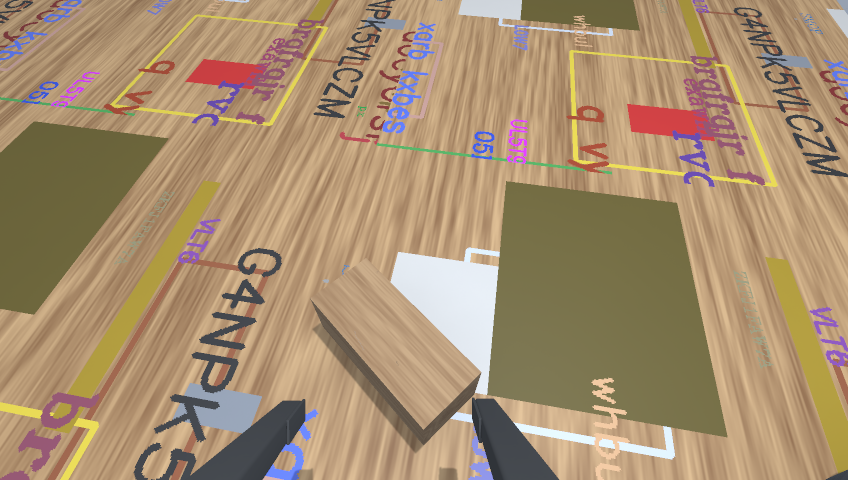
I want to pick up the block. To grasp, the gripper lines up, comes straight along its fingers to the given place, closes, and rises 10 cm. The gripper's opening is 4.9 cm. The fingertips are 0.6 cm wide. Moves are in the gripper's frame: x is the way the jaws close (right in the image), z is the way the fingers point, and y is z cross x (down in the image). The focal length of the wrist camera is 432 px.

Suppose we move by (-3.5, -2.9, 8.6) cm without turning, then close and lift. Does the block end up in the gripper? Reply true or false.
false
